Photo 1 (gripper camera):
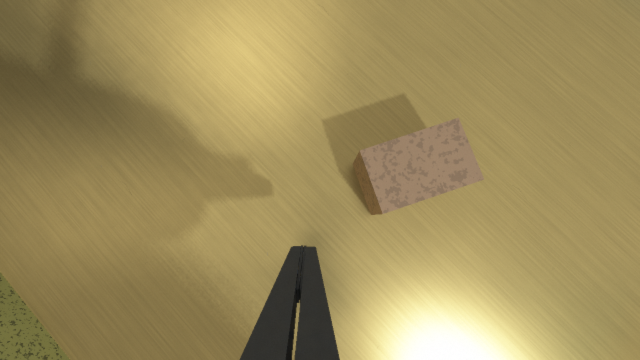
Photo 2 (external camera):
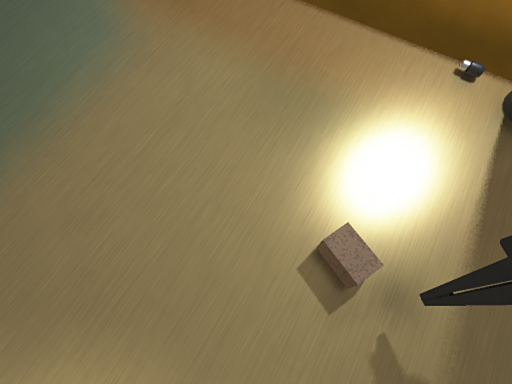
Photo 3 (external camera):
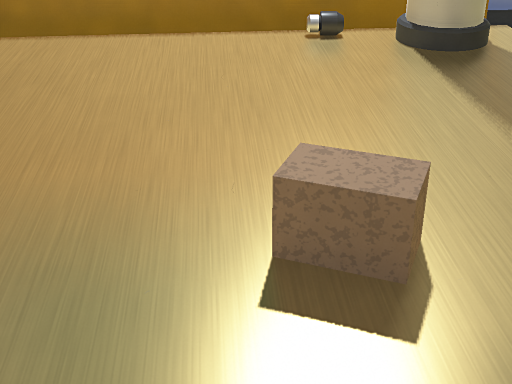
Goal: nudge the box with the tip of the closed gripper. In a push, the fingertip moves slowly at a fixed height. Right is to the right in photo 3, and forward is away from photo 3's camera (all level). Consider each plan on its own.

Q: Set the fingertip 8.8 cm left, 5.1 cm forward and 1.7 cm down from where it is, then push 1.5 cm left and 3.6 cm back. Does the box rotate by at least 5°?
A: Yes.

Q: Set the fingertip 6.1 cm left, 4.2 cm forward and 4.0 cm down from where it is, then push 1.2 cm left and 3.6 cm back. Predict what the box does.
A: It slides, and turns clockwise by about 25° (seen from above).

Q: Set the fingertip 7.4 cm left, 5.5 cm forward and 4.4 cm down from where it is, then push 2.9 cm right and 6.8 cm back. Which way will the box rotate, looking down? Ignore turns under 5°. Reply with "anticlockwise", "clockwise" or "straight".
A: clockwise

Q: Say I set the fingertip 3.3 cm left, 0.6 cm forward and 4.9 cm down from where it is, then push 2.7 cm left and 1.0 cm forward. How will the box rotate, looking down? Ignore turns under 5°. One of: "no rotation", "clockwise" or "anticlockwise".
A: anticlockwise
